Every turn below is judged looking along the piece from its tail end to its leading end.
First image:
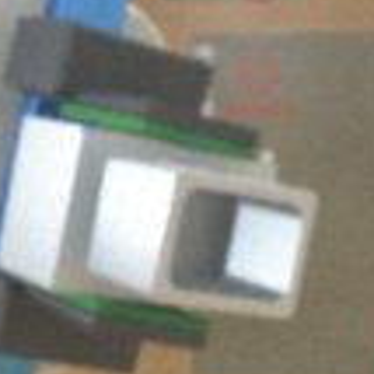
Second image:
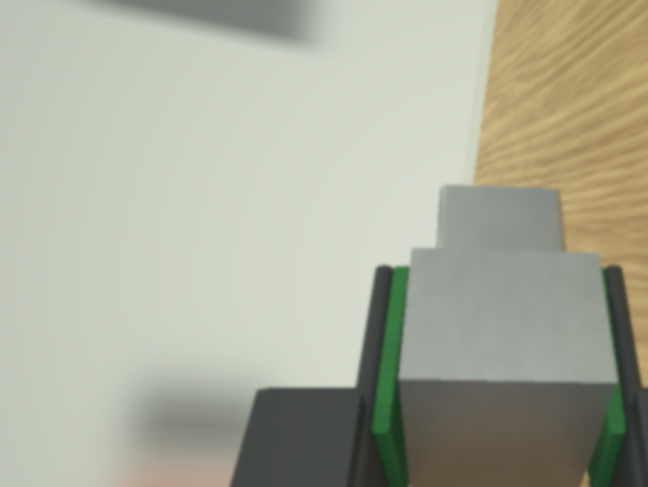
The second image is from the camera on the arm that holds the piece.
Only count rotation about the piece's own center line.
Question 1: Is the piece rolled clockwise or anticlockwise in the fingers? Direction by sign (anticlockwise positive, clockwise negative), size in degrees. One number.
-3.3
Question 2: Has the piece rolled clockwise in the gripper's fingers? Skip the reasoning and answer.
Yes
